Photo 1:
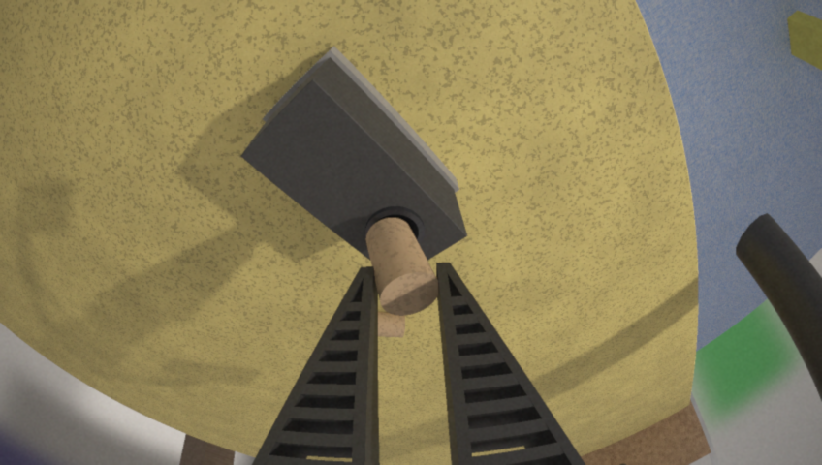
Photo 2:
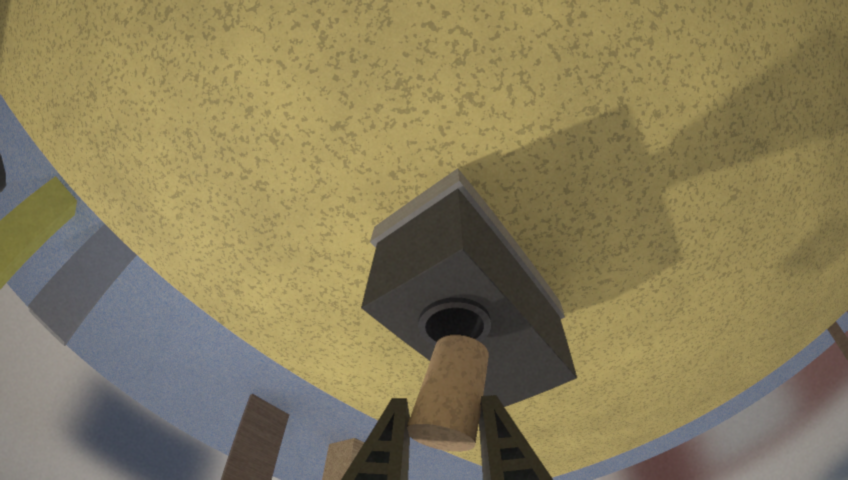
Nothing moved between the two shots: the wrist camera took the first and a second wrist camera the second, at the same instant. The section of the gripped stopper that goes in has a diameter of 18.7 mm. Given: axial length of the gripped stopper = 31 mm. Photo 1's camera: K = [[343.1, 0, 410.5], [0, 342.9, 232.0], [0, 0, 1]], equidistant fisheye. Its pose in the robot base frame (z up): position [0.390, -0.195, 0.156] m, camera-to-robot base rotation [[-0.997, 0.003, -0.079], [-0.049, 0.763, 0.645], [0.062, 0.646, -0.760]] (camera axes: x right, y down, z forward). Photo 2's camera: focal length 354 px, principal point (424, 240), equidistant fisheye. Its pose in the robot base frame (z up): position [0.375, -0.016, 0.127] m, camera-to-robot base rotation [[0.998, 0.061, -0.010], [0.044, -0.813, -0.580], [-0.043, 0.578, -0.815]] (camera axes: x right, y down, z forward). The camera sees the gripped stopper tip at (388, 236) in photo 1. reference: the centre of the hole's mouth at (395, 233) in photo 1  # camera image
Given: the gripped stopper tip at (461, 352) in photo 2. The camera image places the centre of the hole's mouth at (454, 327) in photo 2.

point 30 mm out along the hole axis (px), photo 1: (397, 290)
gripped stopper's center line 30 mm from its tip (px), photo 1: (409, 293)
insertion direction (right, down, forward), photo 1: [-0.06, -0.65, 0.76]
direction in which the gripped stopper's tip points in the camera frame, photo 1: [-0.27, -0.59, 0.76]
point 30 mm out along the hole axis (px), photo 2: (456, 408)
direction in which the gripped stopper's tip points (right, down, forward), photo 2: [0.25, -0.60, 0.76]
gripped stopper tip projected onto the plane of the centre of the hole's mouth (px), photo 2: (461, 335)
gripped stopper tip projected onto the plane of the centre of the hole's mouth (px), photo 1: (388, 225)
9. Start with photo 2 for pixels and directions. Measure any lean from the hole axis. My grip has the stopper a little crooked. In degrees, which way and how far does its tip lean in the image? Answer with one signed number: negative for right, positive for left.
-12°
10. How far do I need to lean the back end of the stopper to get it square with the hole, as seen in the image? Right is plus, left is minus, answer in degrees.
12°
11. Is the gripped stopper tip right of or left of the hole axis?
right
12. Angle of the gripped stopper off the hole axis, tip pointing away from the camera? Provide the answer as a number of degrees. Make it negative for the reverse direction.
-2
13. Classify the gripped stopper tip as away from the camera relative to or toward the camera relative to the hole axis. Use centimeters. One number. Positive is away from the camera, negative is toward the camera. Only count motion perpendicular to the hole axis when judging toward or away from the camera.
0.4
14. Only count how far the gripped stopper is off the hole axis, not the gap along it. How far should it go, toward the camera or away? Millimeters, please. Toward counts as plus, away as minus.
+4 mm
